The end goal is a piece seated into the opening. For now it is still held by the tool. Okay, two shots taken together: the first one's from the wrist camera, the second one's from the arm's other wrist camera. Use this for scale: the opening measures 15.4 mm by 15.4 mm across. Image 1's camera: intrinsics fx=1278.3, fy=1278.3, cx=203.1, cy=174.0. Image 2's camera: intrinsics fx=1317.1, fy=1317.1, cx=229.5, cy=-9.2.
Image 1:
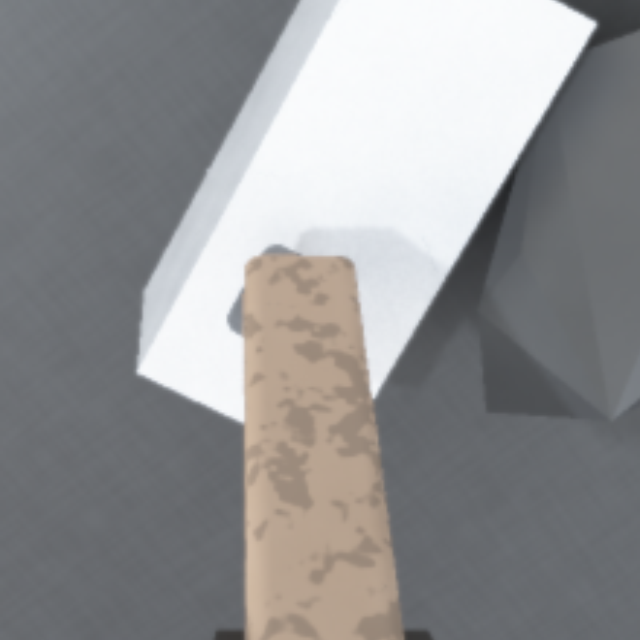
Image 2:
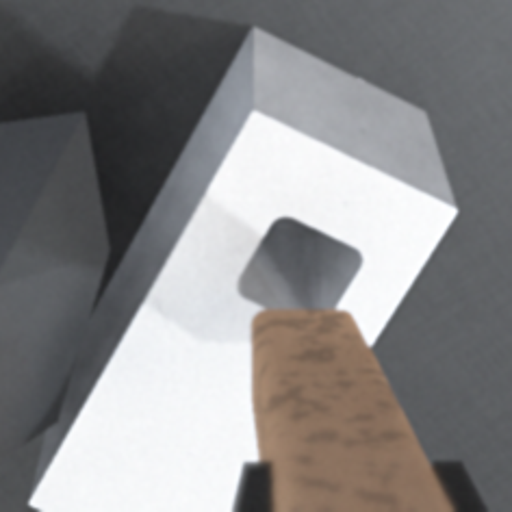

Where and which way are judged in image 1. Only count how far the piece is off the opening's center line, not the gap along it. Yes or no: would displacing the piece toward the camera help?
No

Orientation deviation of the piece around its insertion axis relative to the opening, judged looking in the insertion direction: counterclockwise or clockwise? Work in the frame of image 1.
counterclockwise

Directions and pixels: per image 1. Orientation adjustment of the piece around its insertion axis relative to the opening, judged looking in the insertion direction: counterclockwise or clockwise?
clockwise

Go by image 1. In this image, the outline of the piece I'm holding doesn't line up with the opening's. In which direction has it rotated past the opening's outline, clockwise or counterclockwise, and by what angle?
Counterclockwise, 28°.

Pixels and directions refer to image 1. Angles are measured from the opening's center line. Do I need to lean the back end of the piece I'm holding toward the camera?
Yes.

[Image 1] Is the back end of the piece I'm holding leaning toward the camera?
No.

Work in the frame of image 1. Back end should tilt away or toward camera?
toward

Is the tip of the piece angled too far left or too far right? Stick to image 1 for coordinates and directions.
Too far right

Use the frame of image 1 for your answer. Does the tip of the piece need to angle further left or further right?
Further left
